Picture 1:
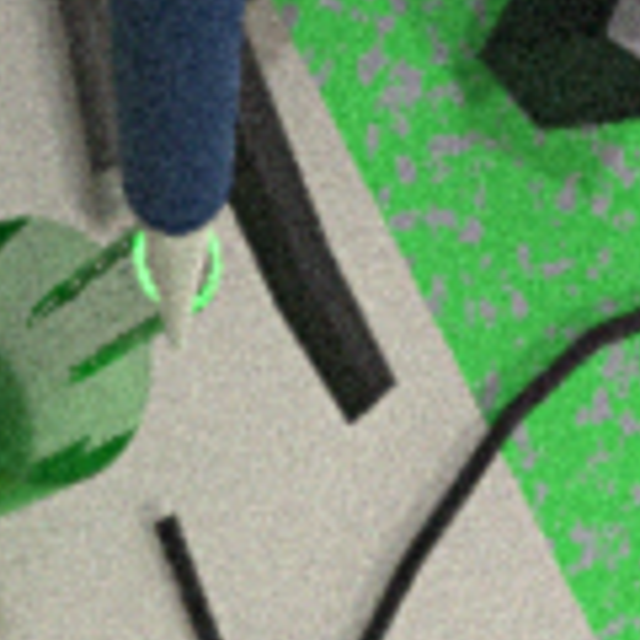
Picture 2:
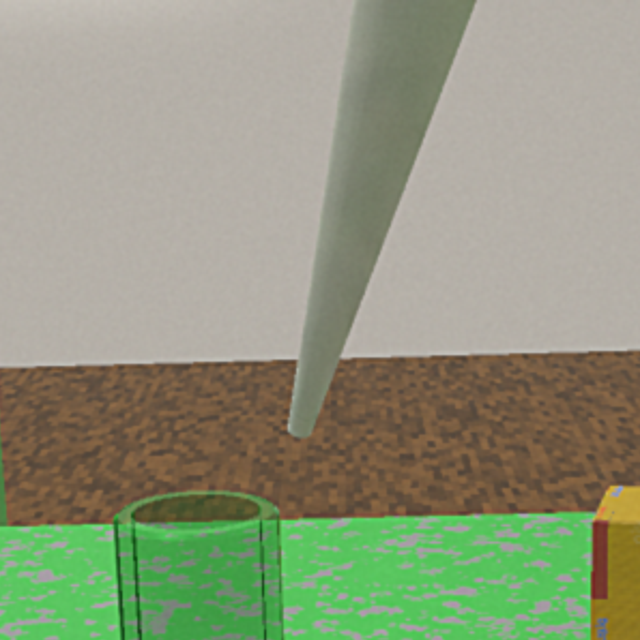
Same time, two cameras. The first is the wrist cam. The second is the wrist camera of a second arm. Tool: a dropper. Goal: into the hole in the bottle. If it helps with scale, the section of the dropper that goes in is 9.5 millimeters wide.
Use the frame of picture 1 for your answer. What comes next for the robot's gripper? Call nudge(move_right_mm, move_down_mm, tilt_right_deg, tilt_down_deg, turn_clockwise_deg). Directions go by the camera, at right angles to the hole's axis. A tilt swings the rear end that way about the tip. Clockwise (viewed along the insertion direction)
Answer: nudge(2.2, -10.7, 23, 7, 0)
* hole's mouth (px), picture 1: (178, 259)
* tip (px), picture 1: (175, 343)
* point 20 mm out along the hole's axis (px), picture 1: (244, 212)
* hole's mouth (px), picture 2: (196, 511)
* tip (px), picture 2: (299, 431)
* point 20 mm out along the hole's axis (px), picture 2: (183, 251)
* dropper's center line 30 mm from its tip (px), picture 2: (391, 83)
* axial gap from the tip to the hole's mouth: 4 mm
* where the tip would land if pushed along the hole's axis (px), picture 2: (300, 483)
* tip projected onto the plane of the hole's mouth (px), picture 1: (163, 350)
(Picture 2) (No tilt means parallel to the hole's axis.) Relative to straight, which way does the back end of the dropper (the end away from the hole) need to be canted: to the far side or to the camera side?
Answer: Far side
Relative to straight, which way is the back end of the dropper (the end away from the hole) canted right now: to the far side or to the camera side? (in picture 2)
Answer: Camera side
